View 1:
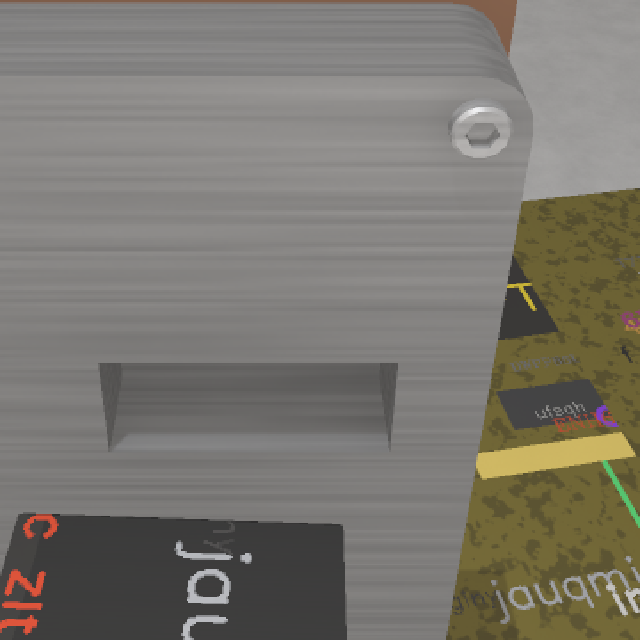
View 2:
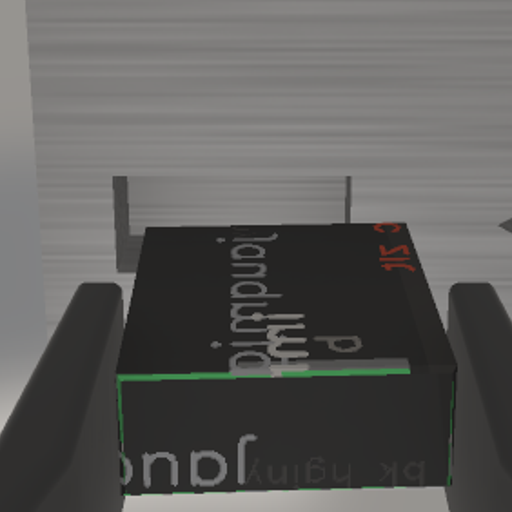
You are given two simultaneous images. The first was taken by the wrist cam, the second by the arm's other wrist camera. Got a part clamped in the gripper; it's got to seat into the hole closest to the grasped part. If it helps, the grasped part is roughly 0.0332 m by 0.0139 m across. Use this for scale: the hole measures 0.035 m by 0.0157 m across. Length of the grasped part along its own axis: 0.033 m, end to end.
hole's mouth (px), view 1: (248, 409)
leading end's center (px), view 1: (183, 557)
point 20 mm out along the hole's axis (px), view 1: (246, 556)
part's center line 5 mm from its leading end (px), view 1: (178, 600)
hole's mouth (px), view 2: (232, 225)
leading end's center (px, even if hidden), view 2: (276, 272)
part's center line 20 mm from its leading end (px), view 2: (282, 358)
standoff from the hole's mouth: 18.6 mm
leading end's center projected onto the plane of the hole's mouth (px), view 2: (277, 212)
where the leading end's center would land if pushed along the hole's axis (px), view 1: (194, 421)
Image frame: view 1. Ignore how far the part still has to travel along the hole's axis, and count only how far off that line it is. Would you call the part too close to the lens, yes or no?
No
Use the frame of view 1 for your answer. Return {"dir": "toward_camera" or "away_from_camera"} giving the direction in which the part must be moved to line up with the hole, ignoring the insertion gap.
{"dir": "toward_camera"}
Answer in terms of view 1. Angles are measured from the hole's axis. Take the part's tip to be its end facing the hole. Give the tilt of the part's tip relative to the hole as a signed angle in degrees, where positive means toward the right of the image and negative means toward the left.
+2°
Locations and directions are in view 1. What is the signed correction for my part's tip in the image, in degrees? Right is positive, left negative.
-2°
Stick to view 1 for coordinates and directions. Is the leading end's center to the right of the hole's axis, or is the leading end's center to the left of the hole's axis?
left
